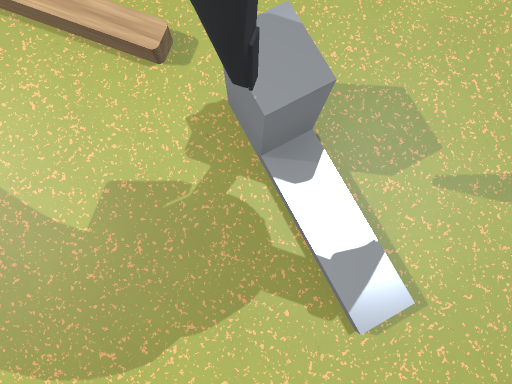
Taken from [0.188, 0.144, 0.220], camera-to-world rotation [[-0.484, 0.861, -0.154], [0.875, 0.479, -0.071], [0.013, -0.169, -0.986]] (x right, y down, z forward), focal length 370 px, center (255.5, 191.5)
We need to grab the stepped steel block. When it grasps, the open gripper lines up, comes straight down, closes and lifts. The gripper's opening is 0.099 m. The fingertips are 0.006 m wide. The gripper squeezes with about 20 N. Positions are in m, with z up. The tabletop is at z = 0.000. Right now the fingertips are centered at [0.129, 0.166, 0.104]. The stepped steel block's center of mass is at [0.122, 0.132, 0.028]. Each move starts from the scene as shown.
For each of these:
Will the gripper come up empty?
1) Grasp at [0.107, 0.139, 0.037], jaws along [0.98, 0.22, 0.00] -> Yes.
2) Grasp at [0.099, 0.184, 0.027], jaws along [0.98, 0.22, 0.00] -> Yes.
